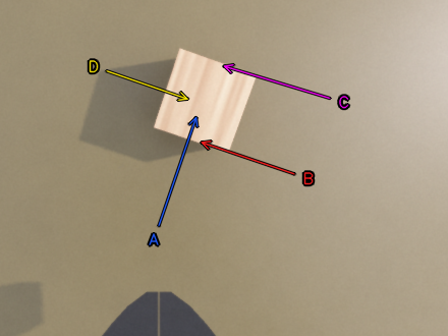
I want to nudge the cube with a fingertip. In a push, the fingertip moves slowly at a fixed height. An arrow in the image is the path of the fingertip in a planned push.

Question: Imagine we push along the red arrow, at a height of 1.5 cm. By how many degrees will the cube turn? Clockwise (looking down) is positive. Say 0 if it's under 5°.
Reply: 40

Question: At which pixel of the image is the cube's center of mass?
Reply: [200, 102]

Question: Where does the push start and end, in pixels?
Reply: From [294, 174] to [201, 142]
